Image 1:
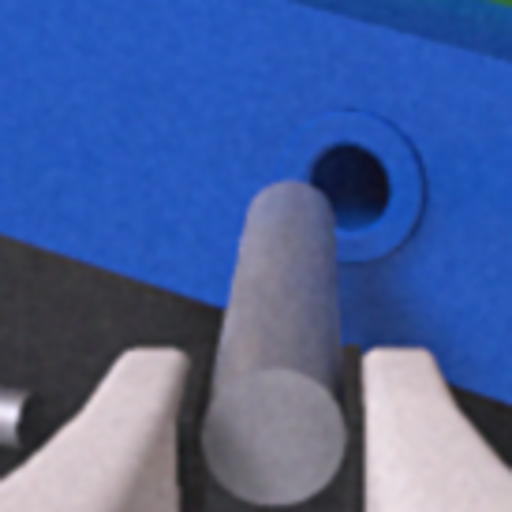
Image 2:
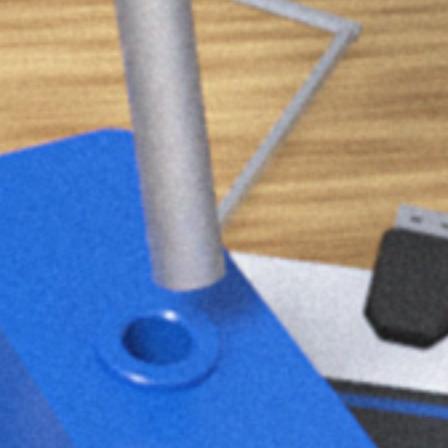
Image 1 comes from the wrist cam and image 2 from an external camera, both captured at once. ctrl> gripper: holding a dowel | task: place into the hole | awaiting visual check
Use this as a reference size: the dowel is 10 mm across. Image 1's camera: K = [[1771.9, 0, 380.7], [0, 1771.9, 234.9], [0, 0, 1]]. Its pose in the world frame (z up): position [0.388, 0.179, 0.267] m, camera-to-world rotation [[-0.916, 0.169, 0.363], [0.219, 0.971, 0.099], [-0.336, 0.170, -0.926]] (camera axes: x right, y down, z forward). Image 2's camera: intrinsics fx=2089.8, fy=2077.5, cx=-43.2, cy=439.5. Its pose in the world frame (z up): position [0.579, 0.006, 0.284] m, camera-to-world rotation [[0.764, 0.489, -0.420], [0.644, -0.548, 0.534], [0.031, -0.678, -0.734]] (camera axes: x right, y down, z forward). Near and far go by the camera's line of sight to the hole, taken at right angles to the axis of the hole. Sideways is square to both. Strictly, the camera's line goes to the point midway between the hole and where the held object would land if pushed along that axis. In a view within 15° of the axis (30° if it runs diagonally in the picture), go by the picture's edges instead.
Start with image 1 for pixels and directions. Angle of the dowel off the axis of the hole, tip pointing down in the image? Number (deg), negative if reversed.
-10

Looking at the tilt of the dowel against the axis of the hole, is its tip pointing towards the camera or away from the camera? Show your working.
Tip at (290, 225)
50 mm back along its center line: (281, 341)
If it were straight, that would be at (66, 321)
The difference has a component of 168.8 px towards the camera
At about 10.33 px/mm, that's 168.8 / 10.33 = 16.3 mm
Its rear end leans asin(16.3 / 50) = 19° that way, so its tip points away from the camera
Answer: away

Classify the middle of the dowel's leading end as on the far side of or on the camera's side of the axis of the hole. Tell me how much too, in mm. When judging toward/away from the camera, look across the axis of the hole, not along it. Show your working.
Image 1: tip at (290, 225), hole at (347, 189)
Image 2: tip at (189, 274), hole at (158, 337)
Let g be the gap along the axis, d the offset away from image 1's camera, and s the offset downward in image 1
s ≈ 1.3 mm
In image 1 it looks 7.5 mm out along the axis: 0.38 g + 0.92 d - 0.01 s = 7.5
In image 2 it looks 9.4 mm out along the axis: 0.72 g - 0.24 d + 0.65 s = 9.4
Solving: g = 12.8 mm, d = 2.9 mm
Answer: 2.9 mm to the far side

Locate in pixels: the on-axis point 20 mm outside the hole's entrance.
(281, 216)

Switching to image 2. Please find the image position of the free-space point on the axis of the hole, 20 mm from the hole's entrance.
(172, 233)

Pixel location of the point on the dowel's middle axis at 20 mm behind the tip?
(171, 141)

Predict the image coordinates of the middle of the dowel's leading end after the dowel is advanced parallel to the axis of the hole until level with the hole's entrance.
(179, 339)

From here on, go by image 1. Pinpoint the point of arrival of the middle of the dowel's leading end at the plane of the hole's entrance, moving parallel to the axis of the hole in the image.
(331, 207)
